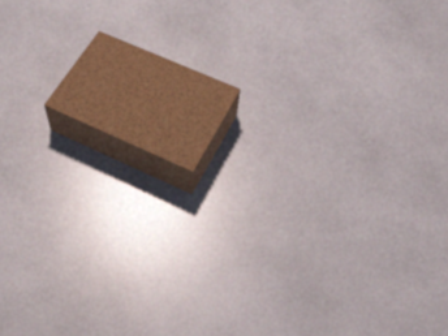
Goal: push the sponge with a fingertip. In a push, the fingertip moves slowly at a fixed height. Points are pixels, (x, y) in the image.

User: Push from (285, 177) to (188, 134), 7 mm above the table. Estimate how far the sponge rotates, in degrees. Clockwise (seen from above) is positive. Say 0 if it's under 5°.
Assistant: 0
